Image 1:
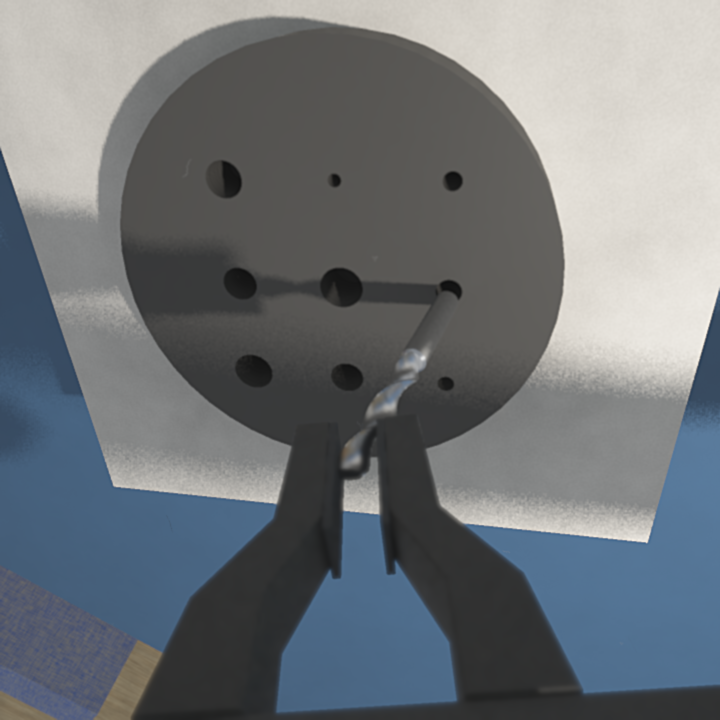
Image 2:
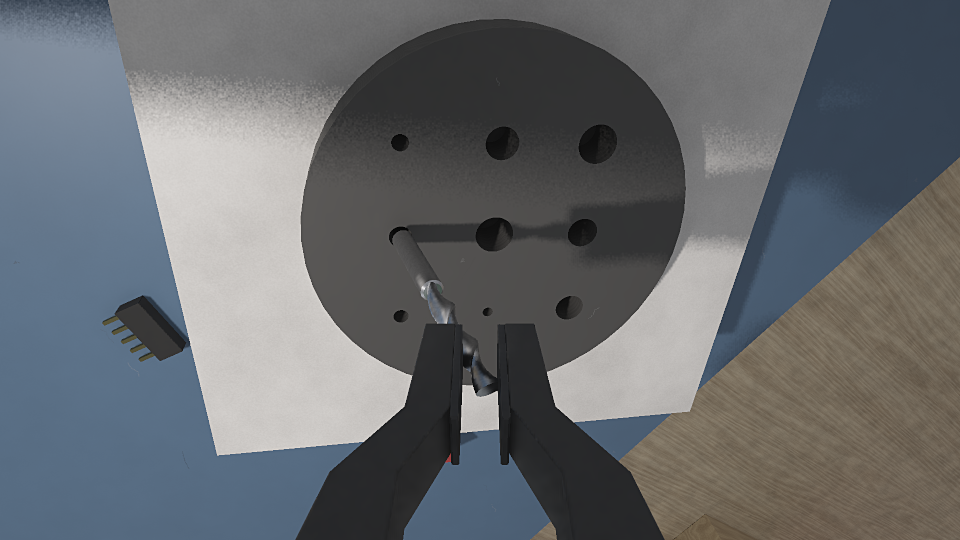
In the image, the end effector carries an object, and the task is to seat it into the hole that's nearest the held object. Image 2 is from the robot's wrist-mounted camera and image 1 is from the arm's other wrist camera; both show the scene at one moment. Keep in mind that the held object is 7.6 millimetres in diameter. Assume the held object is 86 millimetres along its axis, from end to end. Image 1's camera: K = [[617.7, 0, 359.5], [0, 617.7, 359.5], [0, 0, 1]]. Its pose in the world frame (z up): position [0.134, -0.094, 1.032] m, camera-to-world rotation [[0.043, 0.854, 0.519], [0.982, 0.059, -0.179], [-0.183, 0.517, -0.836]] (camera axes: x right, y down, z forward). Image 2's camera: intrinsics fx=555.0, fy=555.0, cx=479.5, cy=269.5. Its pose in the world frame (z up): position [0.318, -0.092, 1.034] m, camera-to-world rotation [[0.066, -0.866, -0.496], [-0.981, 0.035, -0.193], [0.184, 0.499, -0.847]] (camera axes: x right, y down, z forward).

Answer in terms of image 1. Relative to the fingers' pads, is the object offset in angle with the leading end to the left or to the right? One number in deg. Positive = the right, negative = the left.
21.3

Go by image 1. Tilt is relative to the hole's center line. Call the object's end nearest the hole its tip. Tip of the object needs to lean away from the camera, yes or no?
Yes

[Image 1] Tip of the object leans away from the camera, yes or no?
No

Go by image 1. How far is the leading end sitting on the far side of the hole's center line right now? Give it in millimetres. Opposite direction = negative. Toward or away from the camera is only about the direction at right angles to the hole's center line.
1.4

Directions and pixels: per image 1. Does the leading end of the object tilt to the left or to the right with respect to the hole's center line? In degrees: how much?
10.5° right

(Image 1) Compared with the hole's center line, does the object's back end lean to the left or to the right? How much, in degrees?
10.5° left
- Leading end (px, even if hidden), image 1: [447, 300]
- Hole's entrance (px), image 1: [448, 291]
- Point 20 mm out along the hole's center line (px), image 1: [444, 319]
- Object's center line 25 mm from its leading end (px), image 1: [426, 337]
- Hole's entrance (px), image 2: [400, 237]
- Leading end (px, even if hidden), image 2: [401, 238]
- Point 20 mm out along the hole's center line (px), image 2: [404, 262]
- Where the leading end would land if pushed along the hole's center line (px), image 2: [401, 233]
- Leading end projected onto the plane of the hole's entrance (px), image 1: [448, 295]
